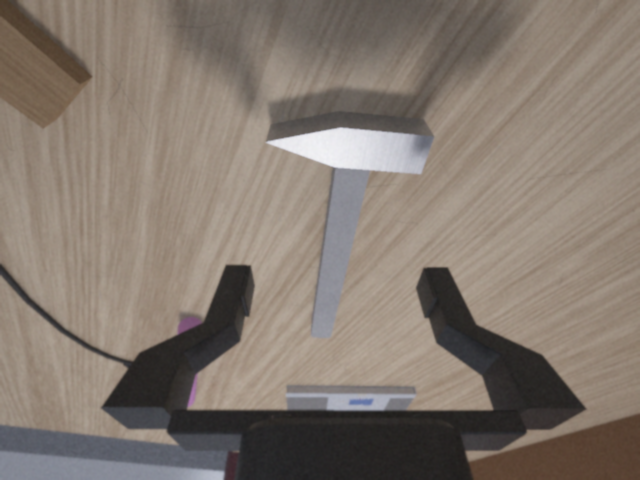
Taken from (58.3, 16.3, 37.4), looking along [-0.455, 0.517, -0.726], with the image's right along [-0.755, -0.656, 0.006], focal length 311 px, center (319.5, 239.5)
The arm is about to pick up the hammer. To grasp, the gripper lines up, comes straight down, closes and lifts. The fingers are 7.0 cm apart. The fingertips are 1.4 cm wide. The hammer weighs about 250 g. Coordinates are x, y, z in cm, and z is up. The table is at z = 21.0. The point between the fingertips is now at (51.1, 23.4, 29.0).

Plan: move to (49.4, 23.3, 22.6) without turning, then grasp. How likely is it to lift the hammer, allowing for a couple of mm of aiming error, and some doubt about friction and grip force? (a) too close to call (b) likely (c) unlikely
a
